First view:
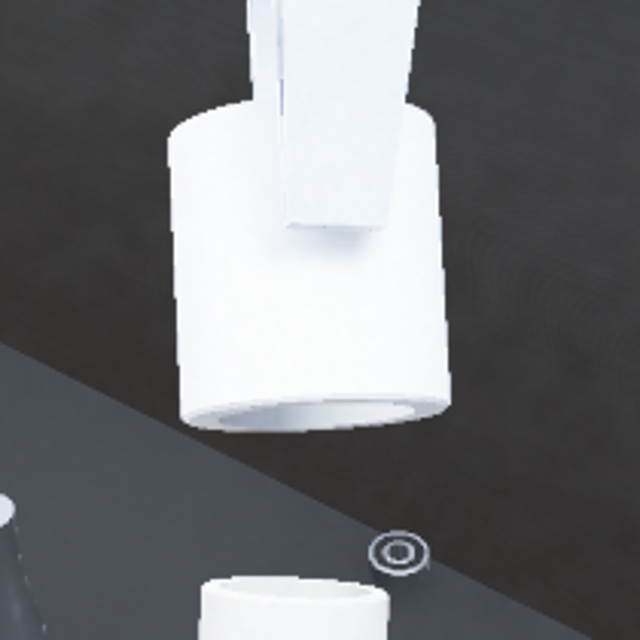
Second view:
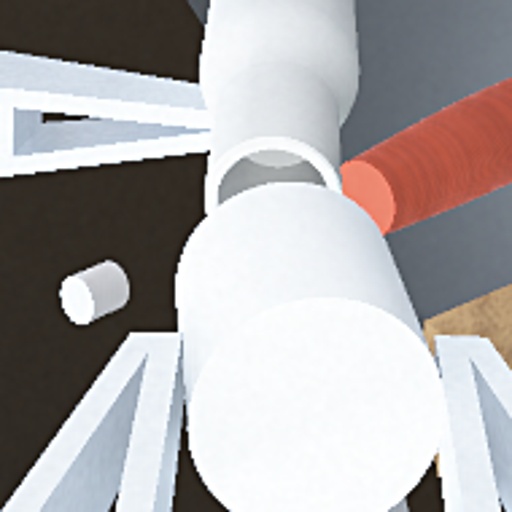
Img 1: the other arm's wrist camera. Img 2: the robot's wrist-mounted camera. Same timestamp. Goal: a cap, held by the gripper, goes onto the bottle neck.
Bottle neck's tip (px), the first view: (295, 588)
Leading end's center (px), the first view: (315, 416)
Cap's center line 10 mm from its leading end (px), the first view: (307, 262)
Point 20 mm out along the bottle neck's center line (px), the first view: (309, 272)
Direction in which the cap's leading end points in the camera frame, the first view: [0.05, 1.00, -0.07]
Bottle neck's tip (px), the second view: (273, 200)
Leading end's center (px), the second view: (284, 282)
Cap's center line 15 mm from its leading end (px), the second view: (310, 389)
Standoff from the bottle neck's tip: 11.0 mm
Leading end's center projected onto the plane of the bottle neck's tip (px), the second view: (287, 210)
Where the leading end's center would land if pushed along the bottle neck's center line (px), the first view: (307, 586)
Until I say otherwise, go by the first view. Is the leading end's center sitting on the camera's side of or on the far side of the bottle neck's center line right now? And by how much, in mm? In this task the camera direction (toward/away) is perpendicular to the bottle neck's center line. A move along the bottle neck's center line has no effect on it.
Far side, 1.3 mm
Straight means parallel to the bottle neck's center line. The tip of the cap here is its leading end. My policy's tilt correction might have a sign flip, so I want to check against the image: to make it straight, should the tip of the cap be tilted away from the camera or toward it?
The tip should be tilted away from the camera.
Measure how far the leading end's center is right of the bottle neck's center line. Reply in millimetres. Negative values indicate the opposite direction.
0.8
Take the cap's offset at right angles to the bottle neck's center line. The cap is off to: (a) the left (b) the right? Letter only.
b
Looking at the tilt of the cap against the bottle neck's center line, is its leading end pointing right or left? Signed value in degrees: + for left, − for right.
-6
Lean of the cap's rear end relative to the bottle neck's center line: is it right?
No
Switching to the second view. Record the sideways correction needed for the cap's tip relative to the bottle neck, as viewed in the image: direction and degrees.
Right, 8°
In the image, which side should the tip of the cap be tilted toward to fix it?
Right
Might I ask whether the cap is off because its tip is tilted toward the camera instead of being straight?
No
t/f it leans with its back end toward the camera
true
